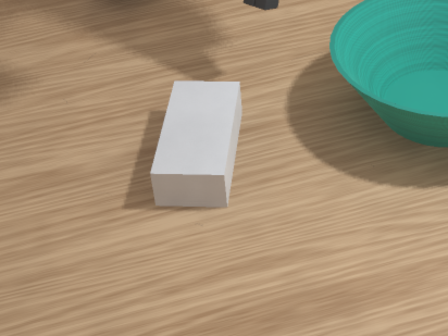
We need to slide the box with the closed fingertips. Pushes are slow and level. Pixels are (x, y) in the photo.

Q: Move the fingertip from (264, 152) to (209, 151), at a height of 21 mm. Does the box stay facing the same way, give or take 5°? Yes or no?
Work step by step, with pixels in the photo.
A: In the photo, it goes mostly left.
The center of mass is at (199, 140). Projected to the push's height, it's at (198, 132).
The push's line passes below the center of mass.
Pushing left, below the center of mass, turns it clockwise.
Answer: No
